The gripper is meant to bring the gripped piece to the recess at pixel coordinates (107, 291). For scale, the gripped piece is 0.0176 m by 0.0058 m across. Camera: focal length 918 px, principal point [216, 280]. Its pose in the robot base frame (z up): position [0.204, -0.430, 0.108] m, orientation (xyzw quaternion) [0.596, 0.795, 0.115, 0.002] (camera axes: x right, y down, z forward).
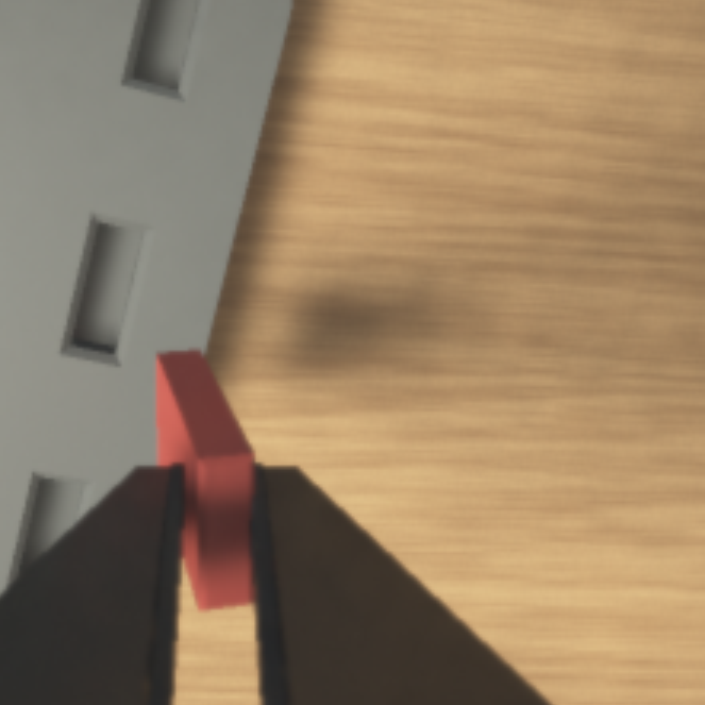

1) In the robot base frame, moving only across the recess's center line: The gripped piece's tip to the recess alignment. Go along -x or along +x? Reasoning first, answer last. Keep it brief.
Move right ≈ -8.7 mm, along [-0.29, 0.96, 0.00]
Move toward the bottom of the picture ≈ -13.7 mm, along [0.96, 0.29, 0.00]
x: -8.7 × -0.29 + -13.7 × 0.96 = -10.6 mm
Final answer: -x
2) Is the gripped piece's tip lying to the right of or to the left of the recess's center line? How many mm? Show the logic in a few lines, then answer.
Leading end at [177, 411], recess at [107, 291]
Gap along the axis ≈ 13.7 mm
Pushed straight in, it lands at [169, 381]
Its miss has a component of 60.3 px right
Scale that way ≈ 6.93 px/mm
Offset = 60.3 / 6.93 = 8.7 mm
Final answer: Right, 8.7 mm
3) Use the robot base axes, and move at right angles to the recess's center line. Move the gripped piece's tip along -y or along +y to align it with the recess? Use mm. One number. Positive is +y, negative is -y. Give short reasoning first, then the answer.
Move right ≈ -8.7 mm, along [-0.29, 0.96, 0.00]
Move toward the bottom of the picture ≈ -13.7 mm, along [0.96, 0.29, 0.00]
y: -8.7 × 0.96 + -13.7 × 0.29 = -12.3 mm
Final answer: -12.3
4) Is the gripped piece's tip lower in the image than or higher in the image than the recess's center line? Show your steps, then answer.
Leading end at [177, 411], recess at [107, 291]
Gap along the axis ≈ 13.7 mm
Pushed straight in, it lands at [169, 381]
Its miss has a component of 91.9 px toward the bottom of the picture
Scale that way ≈ 6.71 px/mm
Offset = 91.9 / 6.71 = 13.7 mm
Final answer: Lower
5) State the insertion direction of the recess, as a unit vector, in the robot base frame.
[0.00, 0.00, -1.00]
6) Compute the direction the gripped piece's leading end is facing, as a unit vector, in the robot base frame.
[-0.08, -0.10, -0.99]
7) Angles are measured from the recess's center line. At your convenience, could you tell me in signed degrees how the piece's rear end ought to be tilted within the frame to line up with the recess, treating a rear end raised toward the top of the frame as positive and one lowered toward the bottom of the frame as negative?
+6°
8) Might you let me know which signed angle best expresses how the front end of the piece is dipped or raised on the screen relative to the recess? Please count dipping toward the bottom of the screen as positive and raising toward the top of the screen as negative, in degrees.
-6°
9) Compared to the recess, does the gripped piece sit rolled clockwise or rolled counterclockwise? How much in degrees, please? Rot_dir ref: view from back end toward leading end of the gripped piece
Counterclockwise, 15°
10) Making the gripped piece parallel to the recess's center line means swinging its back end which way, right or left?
Left
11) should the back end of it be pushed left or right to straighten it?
left
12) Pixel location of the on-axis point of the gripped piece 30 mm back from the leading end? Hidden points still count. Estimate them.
[226, 535]
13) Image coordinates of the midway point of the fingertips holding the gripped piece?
[216, 489]
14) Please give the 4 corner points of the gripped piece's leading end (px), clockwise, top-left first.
[160, 355], [194, 352], [194, 465], [161, 468]
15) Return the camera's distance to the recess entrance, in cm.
13.2 cm
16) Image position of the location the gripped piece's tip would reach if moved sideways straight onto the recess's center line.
[109, 312]
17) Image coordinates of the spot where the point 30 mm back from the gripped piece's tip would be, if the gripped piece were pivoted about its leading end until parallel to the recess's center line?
[205, 508]
